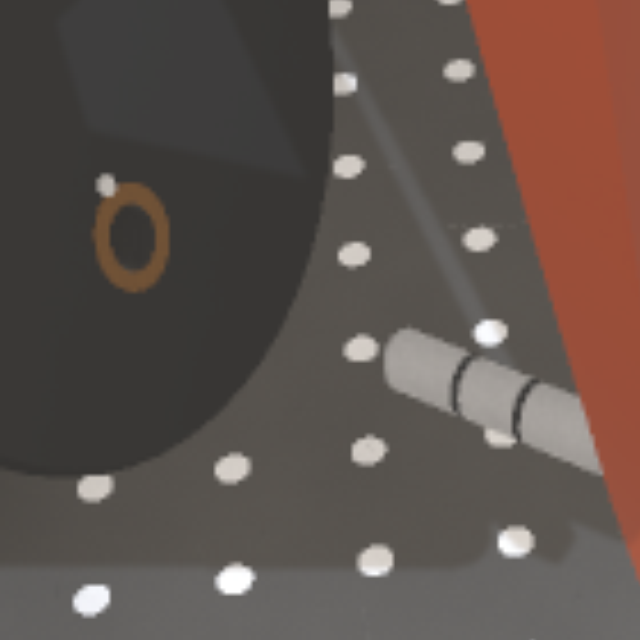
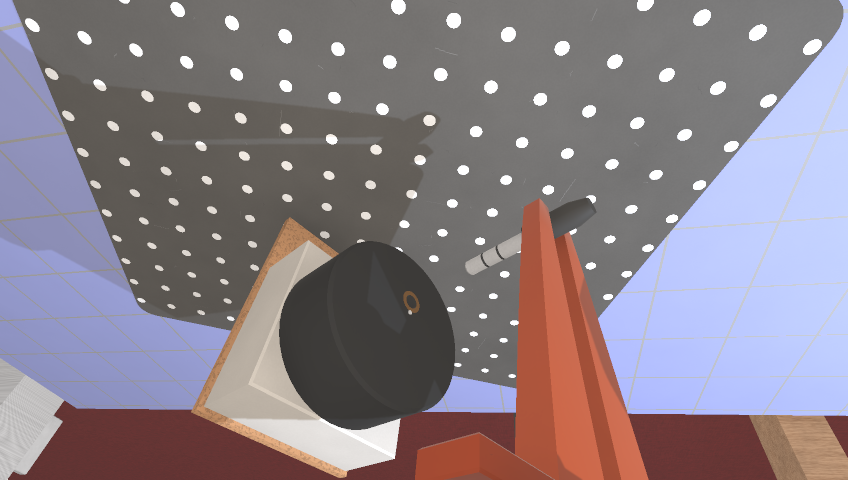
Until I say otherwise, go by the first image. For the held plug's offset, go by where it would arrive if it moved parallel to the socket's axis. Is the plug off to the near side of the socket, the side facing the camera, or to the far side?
far
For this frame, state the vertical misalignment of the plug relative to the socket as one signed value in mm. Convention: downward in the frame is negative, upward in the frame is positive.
-1.3 mm
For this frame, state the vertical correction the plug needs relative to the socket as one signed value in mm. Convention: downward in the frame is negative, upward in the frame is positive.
+1.3 mm
